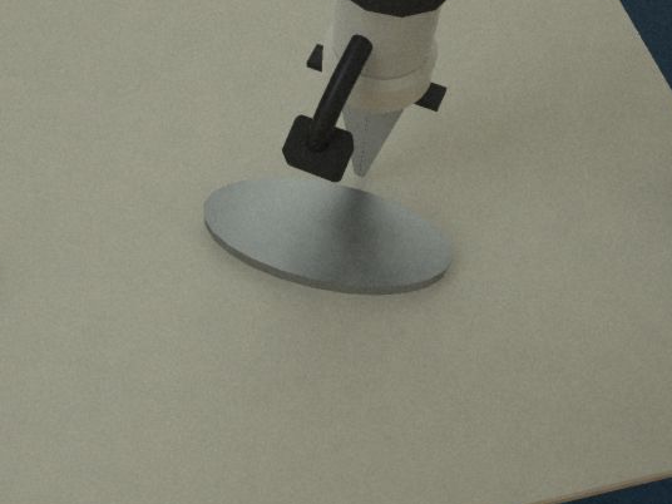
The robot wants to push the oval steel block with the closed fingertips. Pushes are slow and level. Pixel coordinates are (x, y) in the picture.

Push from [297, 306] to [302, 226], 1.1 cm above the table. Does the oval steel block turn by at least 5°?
Yes.
